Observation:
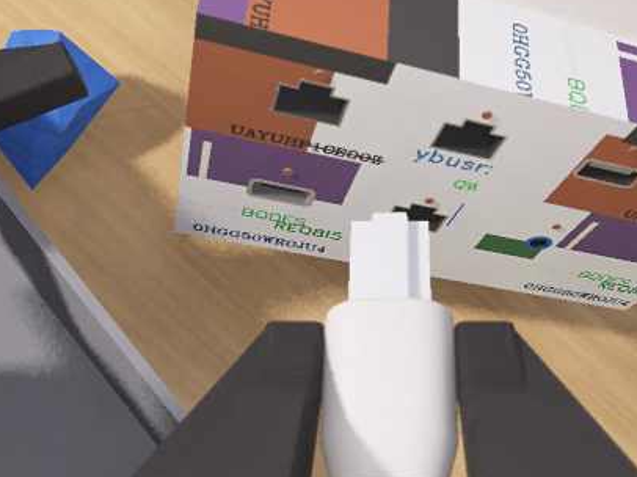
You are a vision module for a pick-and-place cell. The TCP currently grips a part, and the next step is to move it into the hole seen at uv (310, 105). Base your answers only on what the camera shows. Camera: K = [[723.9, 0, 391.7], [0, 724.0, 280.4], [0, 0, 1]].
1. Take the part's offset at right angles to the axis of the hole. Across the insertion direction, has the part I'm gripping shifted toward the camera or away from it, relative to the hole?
It has shifted toward the camera.

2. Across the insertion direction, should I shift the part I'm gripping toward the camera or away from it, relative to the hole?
I should shift it away from the camera.

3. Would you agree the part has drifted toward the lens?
Yes

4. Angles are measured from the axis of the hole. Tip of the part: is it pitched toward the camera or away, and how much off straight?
Away, 2°

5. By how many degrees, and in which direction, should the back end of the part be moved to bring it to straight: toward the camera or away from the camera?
2°, away from the camera

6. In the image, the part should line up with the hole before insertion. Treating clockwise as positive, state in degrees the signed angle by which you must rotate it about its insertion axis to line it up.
+18°

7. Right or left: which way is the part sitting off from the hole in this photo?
right

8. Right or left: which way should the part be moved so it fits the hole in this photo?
left
